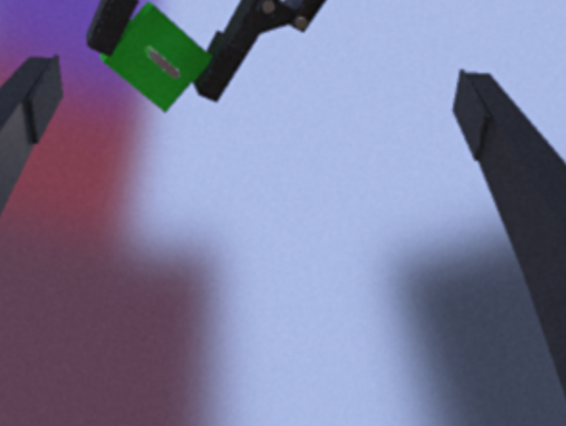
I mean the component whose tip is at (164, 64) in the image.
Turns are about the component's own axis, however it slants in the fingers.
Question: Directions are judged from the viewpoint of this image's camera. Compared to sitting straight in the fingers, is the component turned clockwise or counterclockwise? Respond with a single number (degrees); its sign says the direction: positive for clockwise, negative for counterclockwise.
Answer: 16

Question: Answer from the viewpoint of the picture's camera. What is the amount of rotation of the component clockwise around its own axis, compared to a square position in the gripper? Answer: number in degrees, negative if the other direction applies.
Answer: 16

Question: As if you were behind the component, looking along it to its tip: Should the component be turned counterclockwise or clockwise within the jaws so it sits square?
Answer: clockwise

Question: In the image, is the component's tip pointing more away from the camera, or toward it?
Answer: toward
